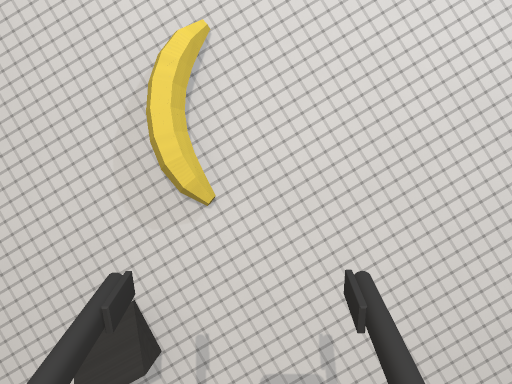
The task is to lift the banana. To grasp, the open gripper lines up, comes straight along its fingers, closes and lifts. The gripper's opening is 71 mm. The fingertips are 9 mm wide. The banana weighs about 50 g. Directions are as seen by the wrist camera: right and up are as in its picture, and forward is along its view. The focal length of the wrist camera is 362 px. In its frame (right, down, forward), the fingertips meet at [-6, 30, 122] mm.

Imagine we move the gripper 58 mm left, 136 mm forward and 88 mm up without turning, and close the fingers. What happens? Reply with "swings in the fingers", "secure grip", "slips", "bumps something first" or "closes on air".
secure grip

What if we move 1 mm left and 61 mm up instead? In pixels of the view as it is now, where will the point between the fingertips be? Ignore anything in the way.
[234, 102]

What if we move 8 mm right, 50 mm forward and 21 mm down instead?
[259, 299]
